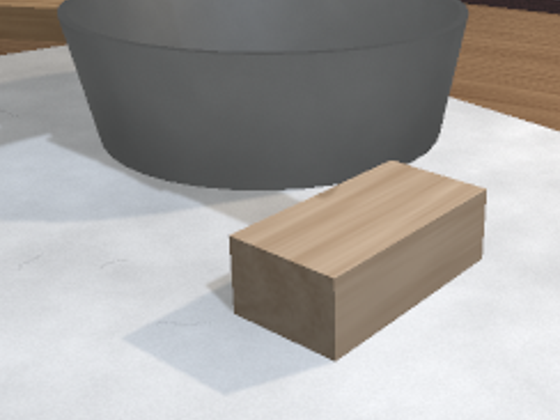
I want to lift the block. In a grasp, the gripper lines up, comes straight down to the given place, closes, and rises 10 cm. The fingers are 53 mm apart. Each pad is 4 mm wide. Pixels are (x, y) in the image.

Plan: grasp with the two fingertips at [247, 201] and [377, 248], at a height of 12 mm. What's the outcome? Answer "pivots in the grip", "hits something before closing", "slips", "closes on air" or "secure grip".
hits something before closing
